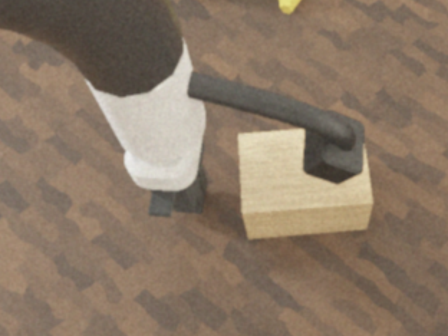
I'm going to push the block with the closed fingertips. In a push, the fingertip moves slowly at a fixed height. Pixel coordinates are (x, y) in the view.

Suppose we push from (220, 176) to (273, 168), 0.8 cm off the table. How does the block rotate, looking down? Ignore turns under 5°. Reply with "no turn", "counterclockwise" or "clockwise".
clockwise
